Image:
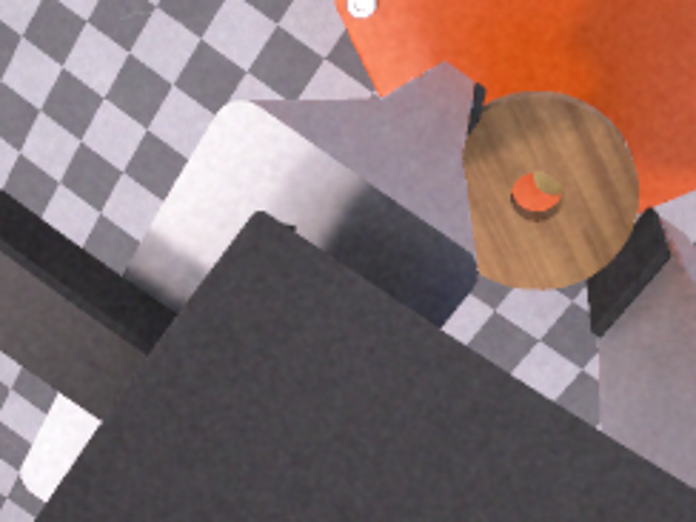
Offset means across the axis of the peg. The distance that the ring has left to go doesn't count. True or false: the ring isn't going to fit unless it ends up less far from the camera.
True
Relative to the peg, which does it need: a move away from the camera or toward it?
toward
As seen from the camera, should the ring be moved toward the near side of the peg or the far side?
near
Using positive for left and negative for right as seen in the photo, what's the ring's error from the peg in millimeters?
+2.9 mm
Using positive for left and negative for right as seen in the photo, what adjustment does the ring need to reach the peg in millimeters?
-2.9 mm
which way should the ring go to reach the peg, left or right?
right
